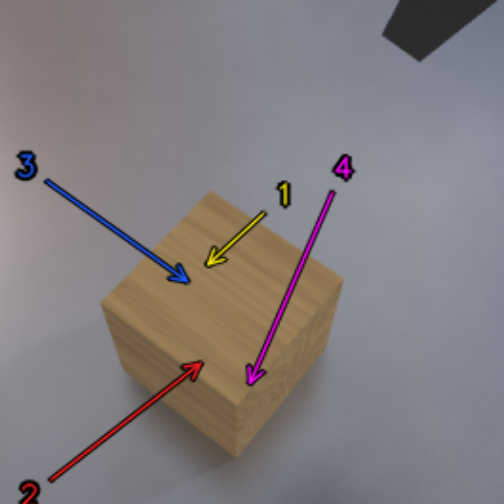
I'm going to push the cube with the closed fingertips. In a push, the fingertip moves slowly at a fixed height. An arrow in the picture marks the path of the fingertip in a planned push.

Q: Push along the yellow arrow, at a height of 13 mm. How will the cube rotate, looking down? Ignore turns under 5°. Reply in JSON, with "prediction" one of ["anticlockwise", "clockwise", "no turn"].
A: {"prediction": "anticlockwise"}
